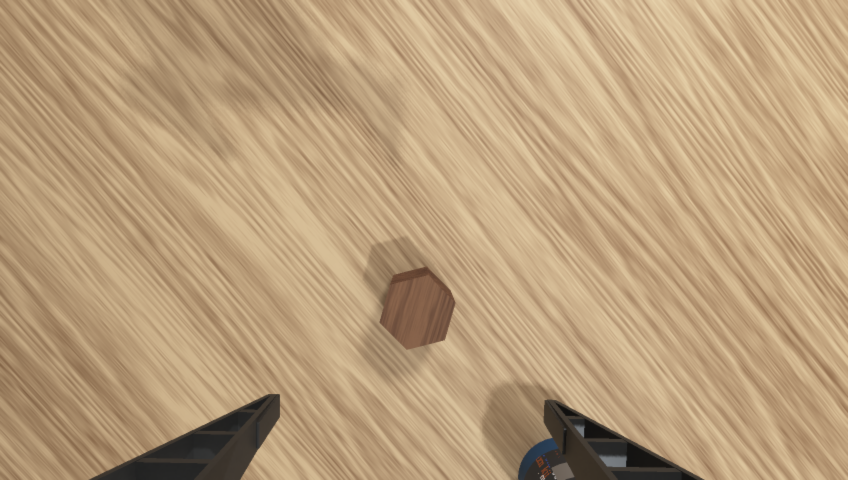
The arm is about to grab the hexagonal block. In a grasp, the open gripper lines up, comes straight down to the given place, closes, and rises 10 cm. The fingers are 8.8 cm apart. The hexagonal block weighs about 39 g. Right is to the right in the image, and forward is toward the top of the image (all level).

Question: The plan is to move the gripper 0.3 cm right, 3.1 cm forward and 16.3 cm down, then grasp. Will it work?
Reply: No
